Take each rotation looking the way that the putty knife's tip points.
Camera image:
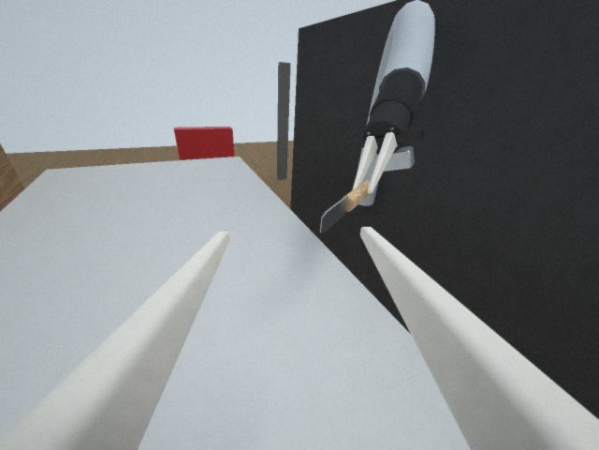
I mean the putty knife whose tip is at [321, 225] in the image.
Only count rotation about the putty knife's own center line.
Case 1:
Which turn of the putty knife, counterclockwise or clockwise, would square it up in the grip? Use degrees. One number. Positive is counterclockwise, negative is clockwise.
-18

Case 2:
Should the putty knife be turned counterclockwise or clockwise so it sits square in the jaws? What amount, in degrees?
clockwise, 18 deg
